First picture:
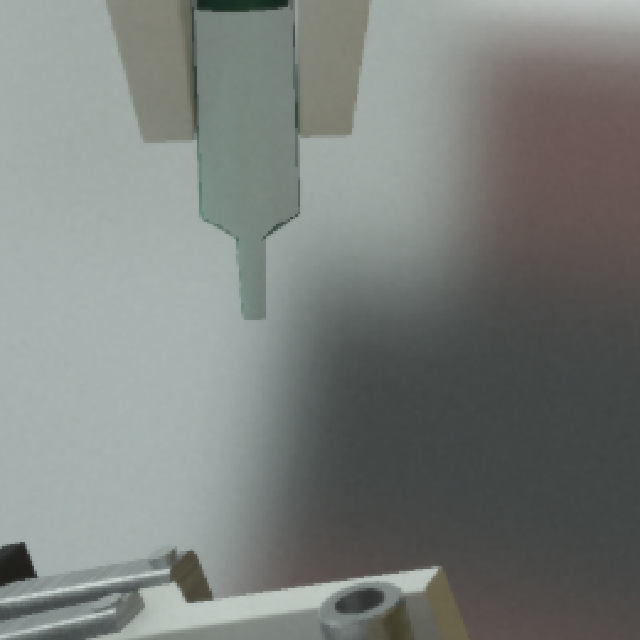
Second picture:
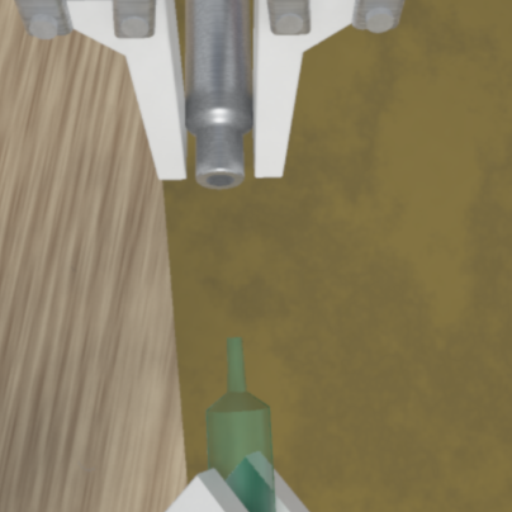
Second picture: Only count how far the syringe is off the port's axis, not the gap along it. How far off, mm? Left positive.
-2 mm
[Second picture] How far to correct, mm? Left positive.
2 mm
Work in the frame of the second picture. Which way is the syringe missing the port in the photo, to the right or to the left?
It's missing it to the right.
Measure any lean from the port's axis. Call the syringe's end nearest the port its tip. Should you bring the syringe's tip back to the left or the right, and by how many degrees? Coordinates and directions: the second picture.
The right, 2°
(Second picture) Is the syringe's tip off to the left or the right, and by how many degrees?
The left, 2°
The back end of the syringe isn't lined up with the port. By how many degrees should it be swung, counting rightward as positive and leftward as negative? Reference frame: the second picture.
-2°
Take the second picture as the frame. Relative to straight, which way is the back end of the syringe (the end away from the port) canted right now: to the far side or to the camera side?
Far side
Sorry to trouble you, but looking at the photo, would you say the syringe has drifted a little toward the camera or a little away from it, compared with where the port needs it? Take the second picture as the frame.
toward
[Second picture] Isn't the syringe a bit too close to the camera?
Yes
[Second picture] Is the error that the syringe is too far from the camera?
No
